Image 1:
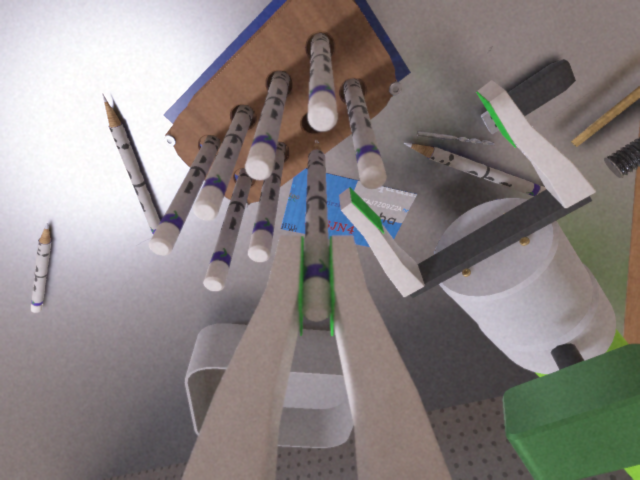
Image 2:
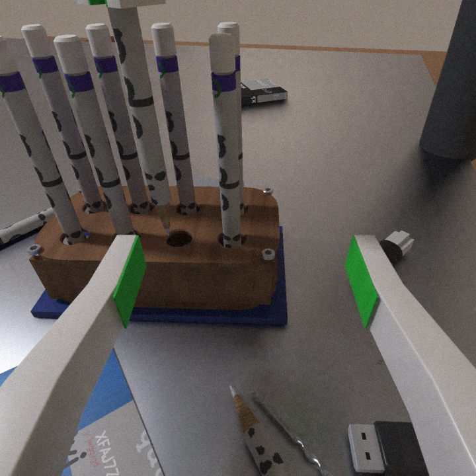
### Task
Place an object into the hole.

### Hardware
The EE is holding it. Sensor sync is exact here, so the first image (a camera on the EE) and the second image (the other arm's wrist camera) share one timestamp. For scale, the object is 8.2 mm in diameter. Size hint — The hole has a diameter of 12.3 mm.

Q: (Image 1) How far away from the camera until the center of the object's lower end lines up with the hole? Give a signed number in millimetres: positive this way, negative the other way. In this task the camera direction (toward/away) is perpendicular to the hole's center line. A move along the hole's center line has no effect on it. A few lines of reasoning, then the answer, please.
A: Image 1: leading end at (316, 140), hole at (313, 123)
Image 2: leading end at (168, 235), hole at (179, 237)
Let g be the gap along the axis, d the offset away from image 1's camera, and s the offset to the right in image 1
s ≈ 1.8 mm
In image 1 it looks 8.0 mm out along the axis: 0.38 g + 0.93 d - 0.01 s = 8.0
In image 2 it looks 1.6 mm out along the axis: 0.79 g - 0.33 d - 0.52 s = 1.6
Solving: g = 5.8 mm, d = 6.2 mm
So: -6.2
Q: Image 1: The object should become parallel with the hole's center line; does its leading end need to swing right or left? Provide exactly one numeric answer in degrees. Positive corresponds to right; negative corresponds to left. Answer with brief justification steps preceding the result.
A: Leading end at (316, 140)
50 mm back along its center line: (316, 193)
If it were straight, that would be at (316, 193)
The difference has a component of 0.0 px left
At about 2.48 px/mm, that's 0.0 / 2.48 = 0.0 mm
Its back end leans asin(0.0 / 50) = 0° that way
So: 0
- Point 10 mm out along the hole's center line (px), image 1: (313, 131)
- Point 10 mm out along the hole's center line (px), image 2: (176, 220)
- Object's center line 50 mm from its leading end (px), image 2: (146, 125)
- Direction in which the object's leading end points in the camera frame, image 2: [0.02, 0.78, 0.63]
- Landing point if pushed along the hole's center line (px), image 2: (170, 245)
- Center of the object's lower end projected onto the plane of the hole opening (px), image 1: (316, 135)
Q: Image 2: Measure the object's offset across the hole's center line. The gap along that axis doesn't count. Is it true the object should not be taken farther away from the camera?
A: No
